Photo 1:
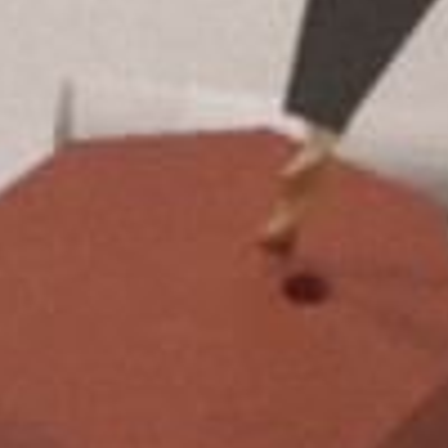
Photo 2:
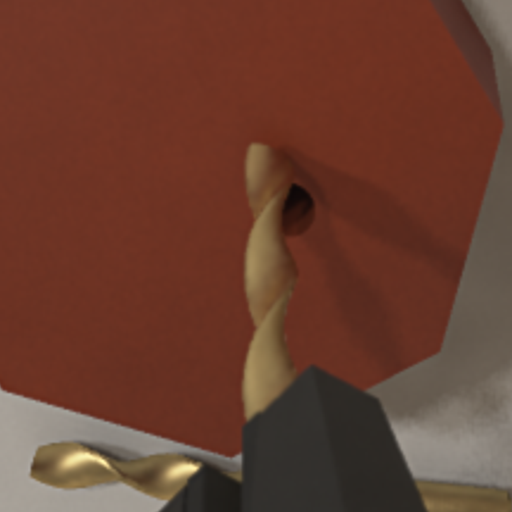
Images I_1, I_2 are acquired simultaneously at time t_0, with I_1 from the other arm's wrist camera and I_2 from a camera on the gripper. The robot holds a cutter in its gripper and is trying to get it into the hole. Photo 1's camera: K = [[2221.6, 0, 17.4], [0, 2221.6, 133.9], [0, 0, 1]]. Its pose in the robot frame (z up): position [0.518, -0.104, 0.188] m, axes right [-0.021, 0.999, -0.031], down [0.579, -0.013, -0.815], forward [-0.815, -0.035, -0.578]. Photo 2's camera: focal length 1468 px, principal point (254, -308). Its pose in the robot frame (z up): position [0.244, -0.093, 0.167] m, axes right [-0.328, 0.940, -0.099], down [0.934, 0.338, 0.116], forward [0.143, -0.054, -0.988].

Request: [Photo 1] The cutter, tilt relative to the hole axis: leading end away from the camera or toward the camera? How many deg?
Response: away, 14.6 deg
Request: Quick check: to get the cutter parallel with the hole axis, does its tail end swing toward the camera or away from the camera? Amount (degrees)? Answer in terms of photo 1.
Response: away, 14.6 deg
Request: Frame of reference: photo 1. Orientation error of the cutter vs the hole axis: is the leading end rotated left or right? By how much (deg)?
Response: left, 12.8 deg
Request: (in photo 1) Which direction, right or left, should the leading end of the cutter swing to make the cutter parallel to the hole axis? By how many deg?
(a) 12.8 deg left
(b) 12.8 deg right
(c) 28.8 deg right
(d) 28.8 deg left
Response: b
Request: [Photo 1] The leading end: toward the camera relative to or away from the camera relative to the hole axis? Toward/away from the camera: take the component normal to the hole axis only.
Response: away
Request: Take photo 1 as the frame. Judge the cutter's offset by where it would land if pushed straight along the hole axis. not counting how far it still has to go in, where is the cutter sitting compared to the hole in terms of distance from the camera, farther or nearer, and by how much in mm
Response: farther, 5.2 mm
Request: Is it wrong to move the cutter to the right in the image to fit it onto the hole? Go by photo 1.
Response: No
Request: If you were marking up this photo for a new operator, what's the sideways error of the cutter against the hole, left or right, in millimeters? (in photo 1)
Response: Left, 4.3 mm
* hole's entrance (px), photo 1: (306, 288)
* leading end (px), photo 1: (272, 247)
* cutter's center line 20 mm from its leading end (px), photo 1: (316, 144)
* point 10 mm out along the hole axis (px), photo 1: (310, 221)
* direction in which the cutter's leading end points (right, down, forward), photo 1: [-0.16, 0.62, 0.77]
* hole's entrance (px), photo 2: (286, 209)
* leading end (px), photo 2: (269, 156)
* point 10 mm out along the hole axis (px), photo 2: (278, 257)
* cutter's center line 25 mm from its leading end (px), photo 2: (272, 360)
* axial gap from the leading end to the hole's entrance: 1.8 mm
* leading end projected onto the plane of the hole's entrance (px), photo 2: (271, 149)
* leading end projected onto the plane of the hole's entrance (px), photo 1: (272, 259)
